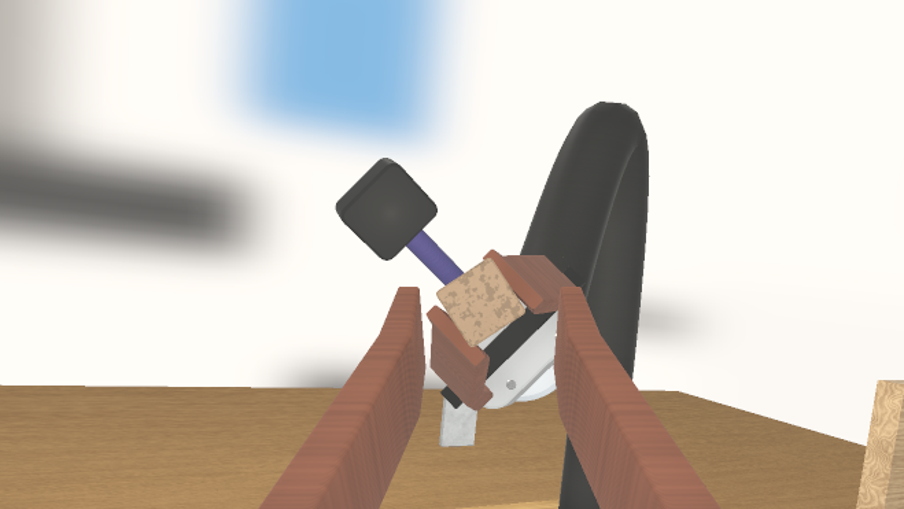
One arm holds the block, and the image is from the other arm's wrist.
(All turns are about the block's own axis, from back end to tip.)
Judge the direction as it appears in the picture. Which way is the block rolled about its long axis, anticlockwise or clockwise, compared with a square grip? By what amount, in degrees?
11° clockwise
